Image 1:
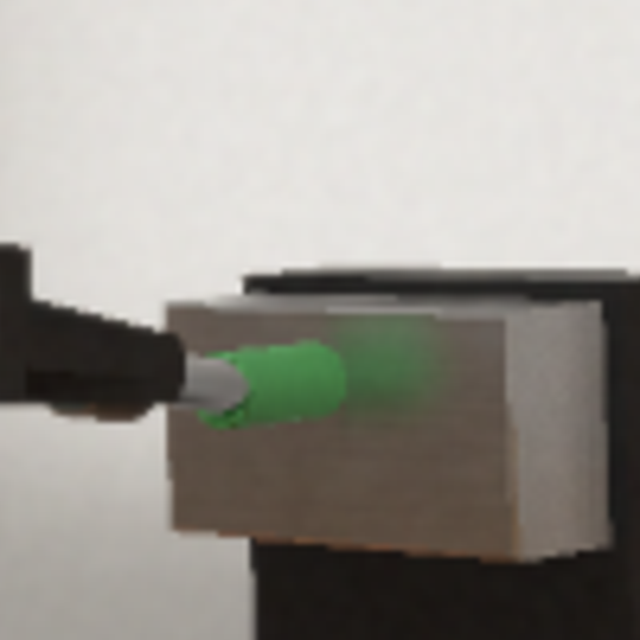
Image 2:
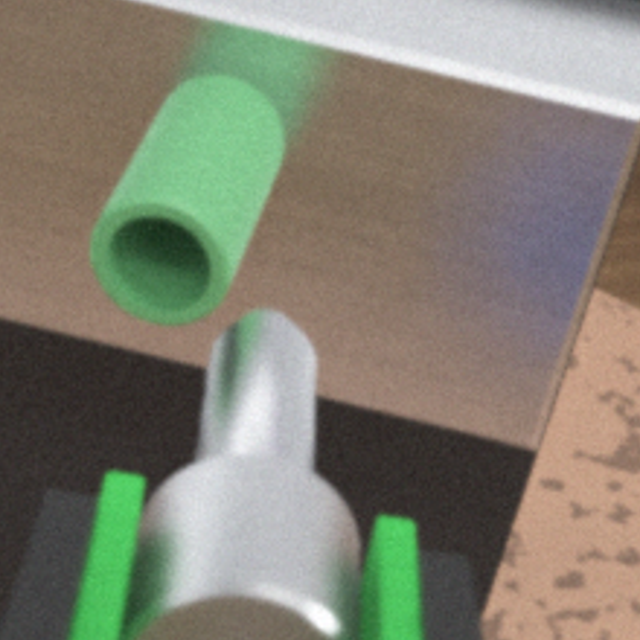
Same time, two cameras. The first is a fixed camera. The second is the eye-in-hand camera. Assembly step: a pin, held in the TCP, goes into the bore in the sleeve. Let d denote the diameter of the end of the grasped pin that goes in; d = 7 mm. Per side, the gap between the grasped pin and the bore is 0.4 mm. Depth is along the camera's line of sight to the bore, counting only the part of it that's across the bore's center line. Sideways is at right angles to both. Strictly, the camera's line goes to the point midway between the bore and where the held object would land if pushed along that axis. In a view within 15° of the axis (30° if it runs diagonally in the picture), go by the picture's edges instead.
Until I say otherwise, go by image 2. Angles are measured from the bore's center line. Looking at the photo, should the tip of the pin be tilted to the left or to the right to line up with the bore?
To the right.

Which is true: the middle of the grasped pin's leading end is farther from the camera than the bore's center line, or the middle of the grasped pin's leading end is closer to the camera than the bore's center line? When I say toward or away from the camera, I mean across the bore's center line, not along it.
closer

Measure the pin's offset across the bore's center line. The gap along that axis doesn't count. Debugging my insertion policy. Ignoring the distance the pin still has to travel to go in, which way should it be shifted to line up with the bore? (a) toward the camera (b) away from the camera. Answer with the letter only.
b

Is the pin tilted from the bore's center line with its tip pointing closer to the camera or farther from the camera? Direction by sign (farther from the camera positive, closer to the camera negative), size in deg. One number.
+10
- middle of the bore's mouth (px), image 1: x=218, y=391
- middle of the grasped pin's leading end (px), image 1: x=234, y=388
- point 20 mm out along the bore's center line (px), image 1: x=120, y=403
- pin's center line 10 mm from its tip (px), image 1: x=194, y=383
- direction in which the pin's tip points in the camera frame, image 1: [0.67, 0.11, 0.74]
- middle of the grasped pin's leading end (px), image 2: x=265, y=337
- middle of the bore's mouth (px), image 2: x=158, y=265
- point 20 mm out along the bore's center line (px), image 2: x=81, y=423
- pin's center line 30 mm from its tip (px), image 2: x=245, y=584
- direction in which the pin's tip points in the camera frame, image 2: [0.03, -0.60, 0.80]
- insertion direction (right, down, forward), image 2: [0.19, -0.67, 0.71]
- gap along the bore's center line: 8.0 mm
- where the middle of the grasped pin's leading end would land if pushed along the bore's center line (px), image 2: x=287, y=277
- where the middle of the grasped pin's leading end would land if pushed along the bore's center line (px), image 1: x=273, y=383

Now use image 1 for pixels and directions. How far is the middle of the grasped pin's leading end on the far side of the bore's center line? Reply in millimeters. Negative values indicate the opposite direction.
-9.5

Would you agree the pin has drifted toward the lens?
Yes
